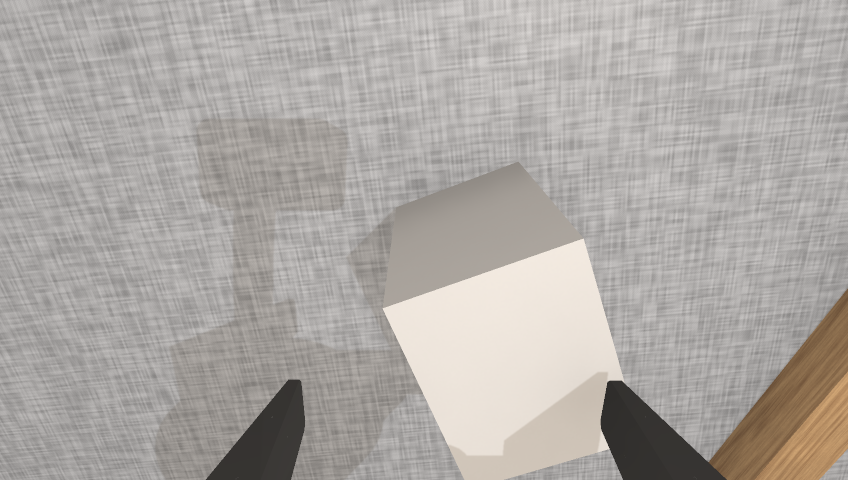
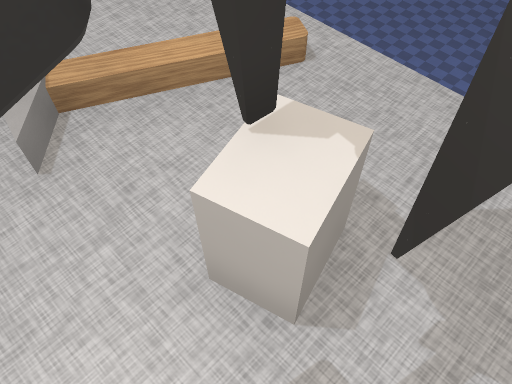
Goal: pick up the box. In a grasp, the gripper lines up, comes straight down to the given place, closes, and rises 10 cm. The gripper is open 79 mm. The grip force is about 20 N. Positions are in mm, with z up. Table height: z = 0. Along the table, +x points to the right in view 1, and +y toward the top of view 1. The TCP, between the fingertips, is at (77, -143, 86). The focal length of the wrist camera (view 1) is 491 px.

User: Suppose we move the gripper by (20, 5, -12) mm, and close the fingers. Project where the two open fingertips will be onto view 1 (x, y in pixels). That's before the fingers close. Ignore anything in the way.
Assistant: (382, 357) and (660, 357)

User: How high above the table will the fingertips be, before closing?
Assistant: 73 mm

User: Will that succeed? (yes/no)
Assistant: yes

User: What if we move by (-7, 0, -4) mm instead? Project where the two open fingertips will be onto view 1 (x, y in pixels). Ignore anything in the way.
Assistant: (281, 391) and (574, 392)

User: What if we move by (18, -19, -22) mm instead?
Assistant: (381, 404) and (628, 404)

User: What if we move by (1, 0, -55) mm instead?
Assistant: (338, 299) and (553, 300)
